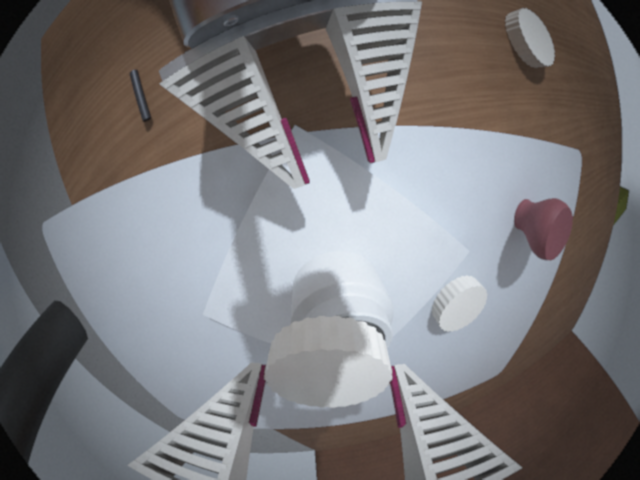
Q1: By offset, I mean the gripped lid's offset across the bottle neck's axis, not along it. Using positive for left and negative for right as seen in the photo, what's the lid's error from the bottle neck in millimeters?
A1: +10.1 mm
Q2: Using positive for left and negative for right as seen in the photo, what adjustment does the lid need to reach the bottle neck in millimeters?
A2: -10.1 mm
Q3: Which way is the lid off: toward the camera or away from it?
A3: Toward the camera, 5.4 mm.
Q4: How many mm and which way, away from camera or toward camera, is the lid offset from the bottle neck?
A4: 5.4 mm toward the camera.
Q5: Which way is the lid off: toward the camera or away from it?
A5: Toward the camera, 5.4 mm.
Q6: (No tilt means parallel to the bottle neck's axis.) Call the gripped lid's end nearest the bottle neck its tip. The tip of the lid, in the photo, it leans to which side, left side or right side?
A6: right
